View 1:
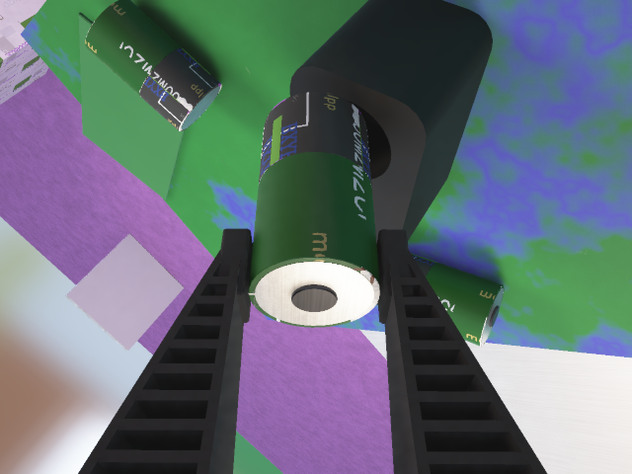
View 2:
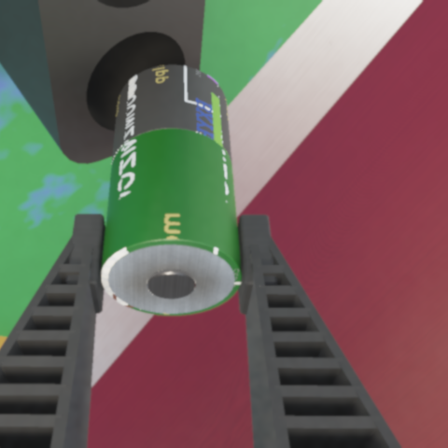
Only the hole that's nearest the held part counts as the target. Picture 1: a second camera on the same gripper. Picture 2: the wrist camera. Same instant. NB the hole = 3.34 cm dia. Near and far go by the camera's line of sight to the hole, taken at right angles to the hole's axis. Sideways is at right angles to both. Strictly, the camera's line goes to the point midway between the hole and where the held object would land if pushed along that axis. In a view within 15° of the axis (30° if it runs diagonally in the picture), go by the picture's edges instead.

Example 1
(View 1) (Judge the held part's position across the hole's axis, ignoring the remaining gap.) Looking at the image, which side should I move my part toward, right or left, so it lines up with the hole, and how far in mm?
Right, 9.1 mm

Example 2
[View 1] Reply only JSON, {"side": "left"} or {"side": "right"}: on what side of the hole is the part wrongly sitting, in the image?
{"side": "left"}

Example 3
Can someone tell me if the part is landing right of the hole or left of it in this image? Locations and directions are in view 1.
It's landing left of it.

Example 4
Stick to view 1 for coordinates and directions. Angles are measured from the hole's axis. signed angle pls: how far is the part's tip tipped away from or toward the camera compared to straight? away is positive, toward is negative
+17°

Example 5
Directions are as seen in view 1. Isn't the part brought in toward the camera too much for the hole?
Yes

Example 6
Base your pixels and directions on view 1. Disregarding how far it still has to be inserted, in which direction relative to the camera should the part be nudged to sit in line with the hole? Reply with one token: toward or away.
away

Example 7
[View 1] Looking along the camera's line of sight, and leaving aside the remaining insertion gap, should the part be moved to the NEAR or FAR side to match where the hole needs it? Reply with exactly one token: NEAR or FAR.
FAR

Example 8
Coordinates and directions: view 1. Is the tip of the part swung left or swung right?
It's swung left.
